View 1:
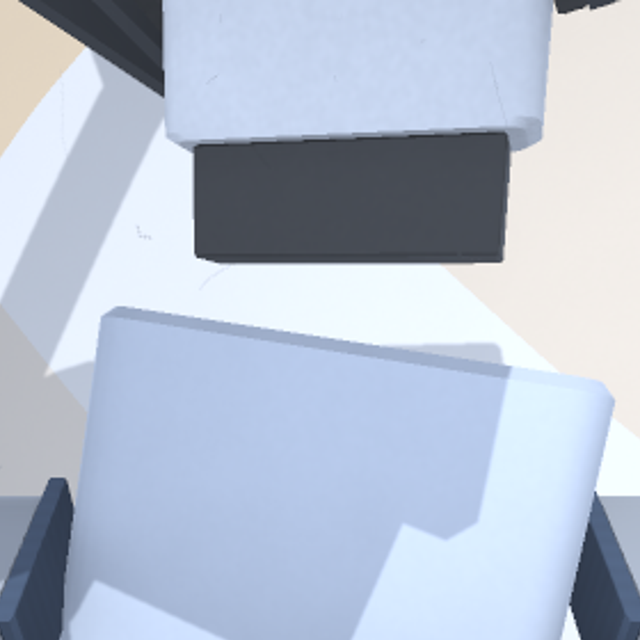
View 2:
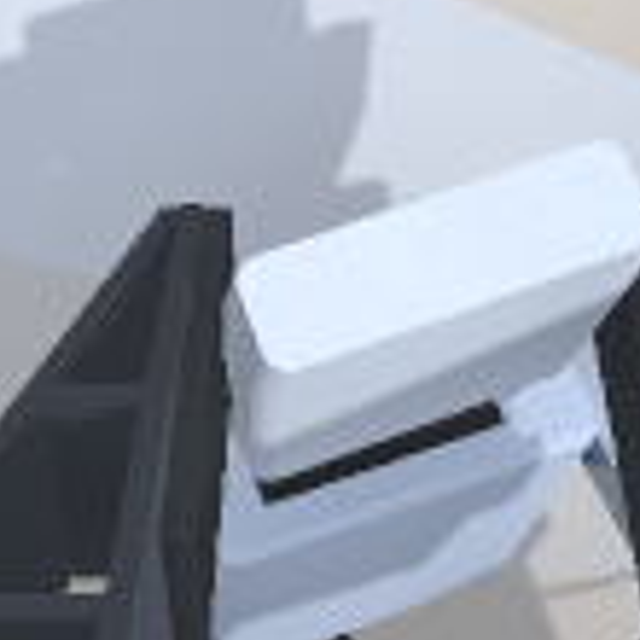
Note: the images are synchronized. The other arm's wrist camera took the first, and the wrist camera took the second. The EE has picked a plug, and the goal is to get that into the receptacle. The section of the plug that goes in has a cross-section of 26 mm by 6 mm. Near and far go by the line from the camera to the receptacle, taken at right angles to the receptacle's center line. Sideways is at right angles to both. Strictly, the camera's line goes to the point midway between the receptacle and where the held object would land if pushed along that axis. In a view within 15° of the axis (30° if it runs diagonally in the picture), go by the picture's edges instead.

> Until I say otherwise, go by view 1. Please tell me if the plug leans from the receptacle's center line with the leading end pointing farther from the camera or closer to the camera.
Farther
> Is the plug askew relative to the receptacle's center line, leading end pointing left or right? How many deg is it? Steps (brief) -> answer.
Leading end at [347, 260]
10 mm back along its center line: [350, 133]
If it were straight, that would be at [368, 139]
The difference has a component of 18.3 px left
At about 11.95 px/mm, that's 18.3 / 11.95 = 1.5 mm
Its back end leans asin(1.5 / 10) = 9° that way, so its leading end points right
So: Right, 9°
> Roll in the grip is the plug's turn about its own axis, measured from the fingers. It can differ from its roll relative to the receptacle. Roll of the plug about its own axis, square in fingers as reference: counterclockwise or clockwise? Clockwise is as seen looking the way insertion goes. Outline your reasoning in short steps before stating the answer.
Across its leading end, its midline runs from [206, 261] to [501, 259]
Square in the fingers, that would run from [235, 266] to [485, 253]
So it's rolled about 22° counterclockwise
So: Counterclockwise
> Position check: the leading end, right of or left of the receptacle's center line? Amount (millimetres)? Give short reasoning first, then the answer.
Leading end at [347, 260], receptacle at [331, 346]
Gap along the axis ≈ 7.4 mm
Pushed straight in, it lands at [331, 346]
Its miss has a component of 0.1 px left
Scale that way ≈ 11.44 px/mm
Offset = 0.1 / 11.44 = 0.0 mm
So: 0.0 mm
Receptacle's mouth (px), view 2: [376, 435]
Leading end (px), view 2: [389, 406]
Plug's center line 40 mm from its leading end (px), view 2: [444, 265]
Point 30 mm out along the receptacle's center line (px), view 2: [432, 294]
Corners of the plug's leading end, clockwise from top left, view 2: [249, 424], [500, 333], [525, 389], [272, 483]
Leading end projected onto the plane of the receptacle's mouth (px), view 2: [377, 436]
